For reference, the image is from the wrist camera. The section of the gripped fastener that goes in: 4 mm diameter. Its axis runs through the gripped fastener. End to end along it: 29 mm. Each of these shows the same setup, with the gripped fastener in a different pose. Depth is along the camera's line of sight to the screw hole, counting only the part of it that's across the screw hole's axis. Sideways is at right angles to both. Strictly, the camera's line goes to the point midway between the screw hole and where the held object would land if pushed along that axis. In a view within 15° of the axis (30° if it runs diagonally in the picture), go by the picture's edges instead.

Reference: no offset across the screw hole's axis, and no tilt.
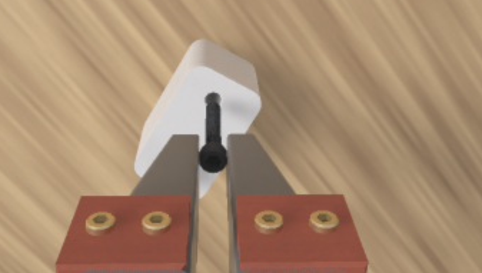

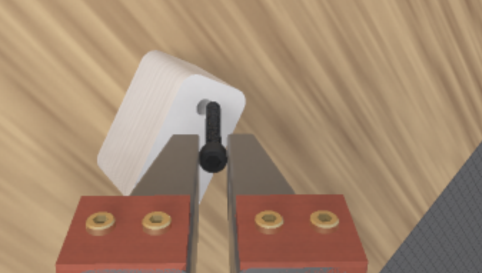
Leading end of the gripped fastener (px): (213, 107)
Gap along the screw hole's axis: 1.6 mm

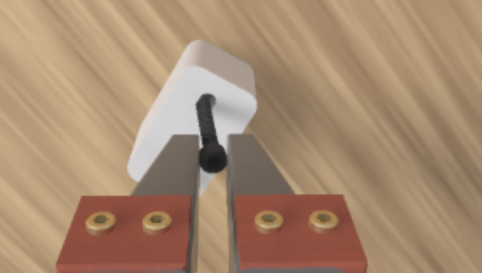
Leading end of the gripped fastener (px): (202, 104)
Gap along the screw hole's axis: 1.8 mm

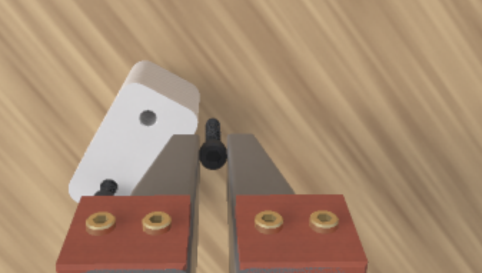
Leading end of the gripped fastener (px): (212, 124)
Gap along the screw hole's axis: 0.3 mm

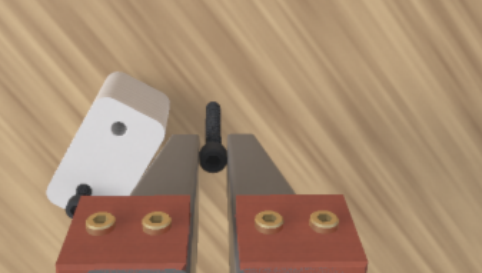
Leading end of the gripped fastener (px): (213, 107)
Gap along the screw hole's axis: 12.7 mm

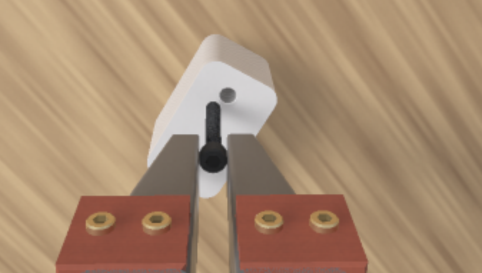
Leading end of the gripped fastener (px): (213, 107)
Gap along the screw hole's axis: 2.3 mm

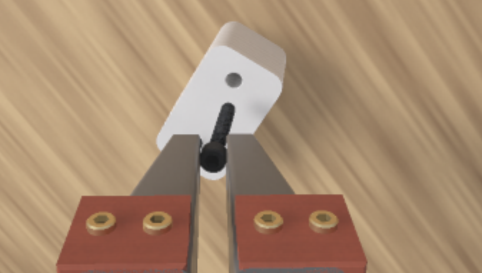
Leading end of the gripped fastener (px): (228, 108)
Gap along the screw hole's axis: 7.0 mm

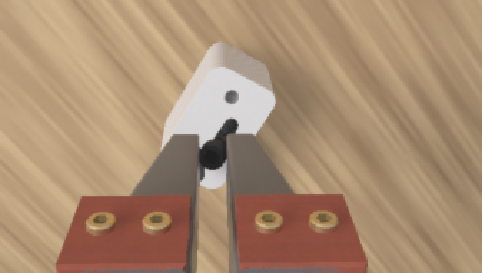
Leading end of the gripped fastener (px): (231, 124)
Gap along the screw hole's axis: 21.2 mm
